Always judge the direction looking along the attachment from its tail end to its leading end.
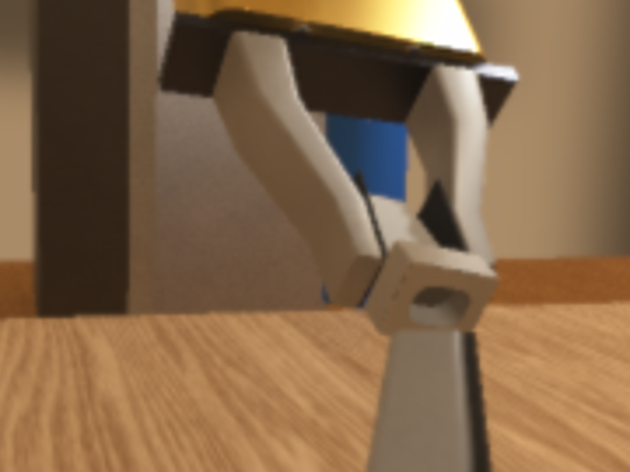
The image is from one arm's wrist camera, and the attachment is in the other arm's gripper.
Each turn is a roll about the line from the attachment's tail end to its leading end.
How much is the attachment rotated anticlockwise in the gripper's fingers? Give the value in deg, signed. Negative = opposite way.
7.7
